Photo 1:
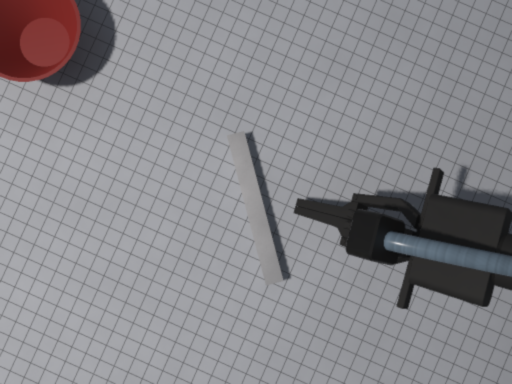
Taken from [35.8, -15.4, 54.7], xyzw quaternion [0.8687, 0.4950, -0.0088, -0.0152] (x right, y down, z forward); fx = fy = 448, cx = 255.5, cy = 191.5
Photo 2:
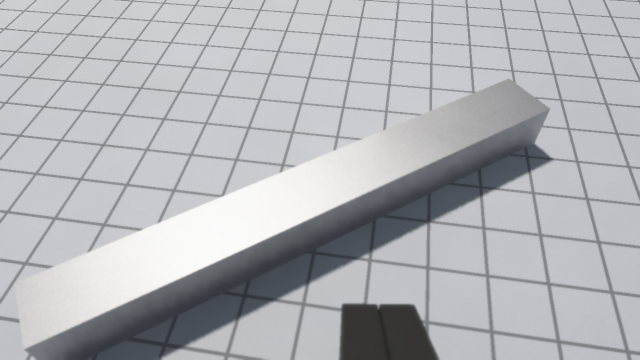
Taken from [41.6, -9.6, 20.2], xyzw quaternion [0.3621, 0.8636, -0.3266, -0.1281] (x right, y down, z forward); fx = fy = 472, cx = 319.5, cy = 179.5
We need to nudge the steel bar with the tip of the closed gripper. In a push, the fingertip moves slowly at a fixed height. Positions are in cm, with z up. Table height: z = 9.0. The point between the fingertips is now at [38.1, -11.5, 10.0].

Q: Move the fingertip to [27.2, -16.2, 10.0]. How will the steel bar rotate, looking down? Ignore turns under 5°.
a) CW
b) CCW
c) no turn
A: b
